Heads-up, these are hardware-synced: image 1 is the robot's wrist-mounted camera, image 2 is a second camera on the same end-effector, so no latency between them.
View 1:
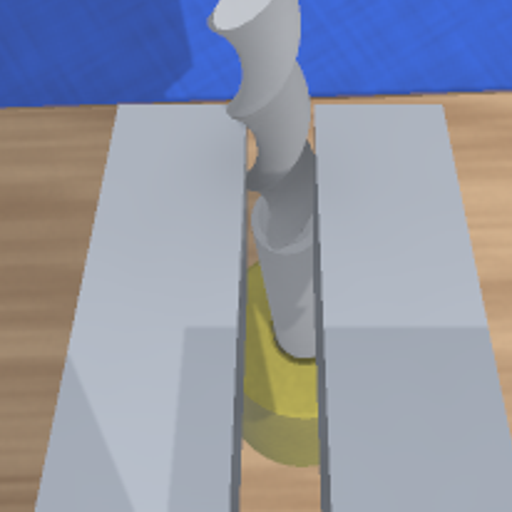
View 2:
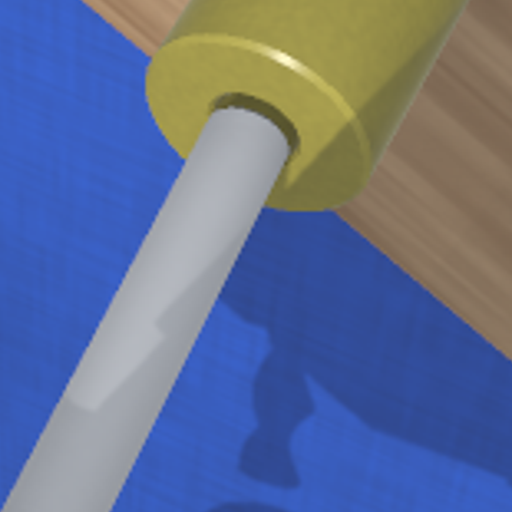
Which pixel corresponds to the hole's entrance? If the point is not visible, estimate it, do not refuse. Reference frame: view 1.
(304, 329)
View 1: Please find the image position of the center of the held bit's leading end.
(305, 329)
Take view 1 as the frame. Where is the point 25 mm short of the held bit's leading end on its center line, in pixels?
(291, 247)
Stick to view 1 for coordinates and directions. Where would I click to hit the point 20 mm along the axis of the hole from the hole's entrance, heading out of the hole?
(307, 265)
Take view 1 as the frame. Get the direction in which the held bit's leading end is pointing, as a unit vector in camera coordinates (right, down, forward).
[0.06, 0.51, 0.86]
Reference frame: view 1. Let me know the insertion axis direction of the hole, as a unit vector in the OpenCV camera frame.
[0.00, 0.51, 0.86]
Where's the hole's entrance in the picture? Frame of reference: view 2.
(253, 129)
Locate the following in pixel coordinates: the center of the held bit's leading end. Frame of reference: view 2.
(251, 131)
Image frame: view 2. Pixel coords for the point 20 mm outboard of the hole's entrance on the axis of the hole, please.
(112, 364)
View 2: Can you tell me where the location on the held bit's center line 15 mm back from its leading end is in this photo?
(157, 313)
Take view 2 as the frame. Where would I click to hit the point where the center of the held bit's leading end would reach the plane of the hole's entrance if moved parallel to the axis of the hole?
(253, 128)
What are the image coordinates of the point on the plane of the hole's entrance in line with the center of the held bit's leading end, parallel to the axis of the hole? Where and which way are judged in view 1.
(305, 330)
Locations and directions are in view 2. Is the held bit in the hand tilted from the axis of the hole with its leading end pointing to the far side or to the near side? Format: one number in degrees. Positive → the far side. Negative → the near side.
-1
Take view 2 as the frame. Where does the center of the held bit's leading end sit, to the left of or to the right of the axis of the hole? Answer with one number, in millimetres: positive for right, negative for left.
-0.1
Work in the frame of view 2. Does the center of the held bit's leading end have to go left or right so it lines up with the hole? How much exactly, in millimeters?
0.1 mm right
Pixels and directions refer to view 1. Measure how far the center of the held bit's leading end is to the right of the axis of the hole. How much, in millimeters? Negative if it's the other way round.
0.1
